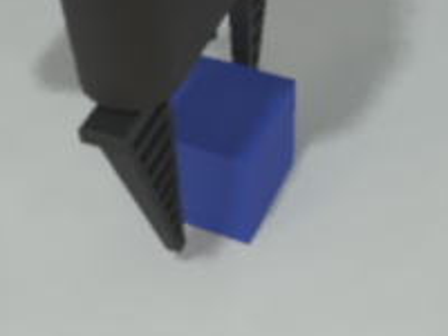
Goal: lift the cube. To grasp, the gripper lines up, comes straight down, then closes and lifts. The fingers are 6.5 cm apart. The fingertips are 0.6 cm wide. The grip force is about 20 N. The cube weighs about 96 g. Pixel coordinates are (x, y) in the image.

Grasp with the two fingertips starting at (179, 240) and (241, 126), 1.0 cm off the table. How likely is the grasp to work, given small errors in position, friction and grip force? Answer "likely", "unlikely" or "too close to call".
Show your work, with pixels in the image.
Way in: clear.
The fingers overlap it by 3.7 cm from their tips.
Width at the pads: 4.7 cm
Once gripped, the pads press on it head-on.
Weight: about 96 g
Center of mass: (217, 146), 0.1 cm horizontally from the middle of where it's gripped
The pads can hold that.
Answer: likely
